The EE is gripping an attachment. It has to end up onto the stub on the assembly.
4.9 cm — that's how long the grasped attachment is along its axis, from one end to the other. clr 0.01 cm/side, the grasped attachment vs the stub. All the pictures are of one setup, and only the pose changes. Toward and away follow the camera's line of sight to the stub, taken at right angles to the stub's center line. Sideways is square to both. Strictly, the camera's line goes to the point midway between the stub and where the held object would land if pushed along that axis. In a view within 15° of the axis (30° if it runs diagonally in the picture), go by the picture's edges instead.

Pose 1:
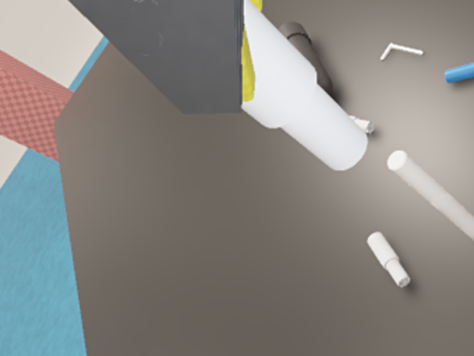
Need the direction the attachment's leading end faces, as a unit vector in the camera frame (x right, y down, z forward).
[0.57, 0.36, 0.74]

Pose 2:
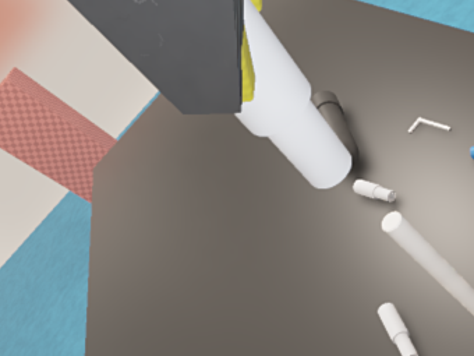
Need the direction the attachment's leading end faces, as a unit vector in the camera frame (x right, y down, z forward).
[0.47, 0.46, 0.75]

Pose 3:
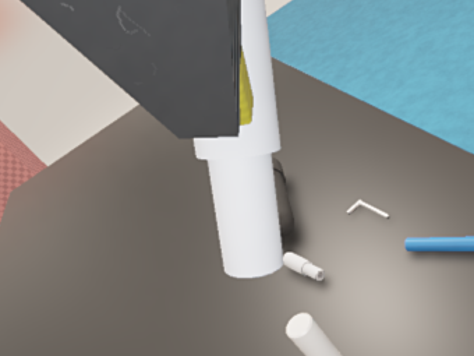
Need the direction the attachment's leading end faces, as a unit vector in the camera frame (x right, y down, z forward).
[0.08, 0.95, 0.30]

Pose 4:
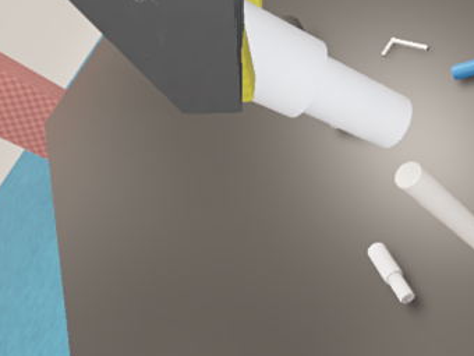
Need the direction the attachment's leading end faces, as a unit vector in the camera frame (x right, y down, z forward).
[0.83, 0.26, 0.50]

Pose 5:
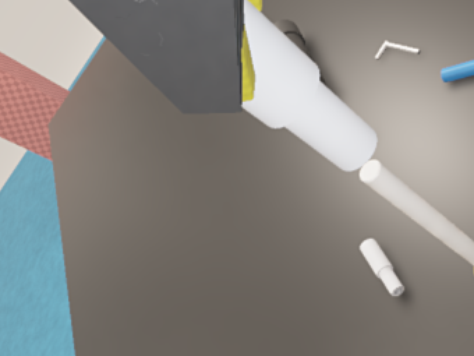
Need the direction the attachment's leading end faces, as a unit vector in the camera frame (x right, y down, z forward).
[0.63, 0.36, 0.69]

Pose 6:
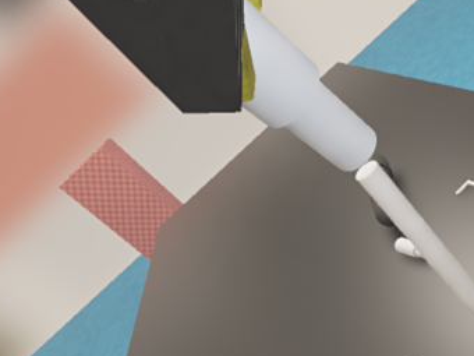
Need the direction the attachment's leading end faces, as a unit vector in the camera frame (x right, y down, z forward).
[0.62, 0.37, 0.69]
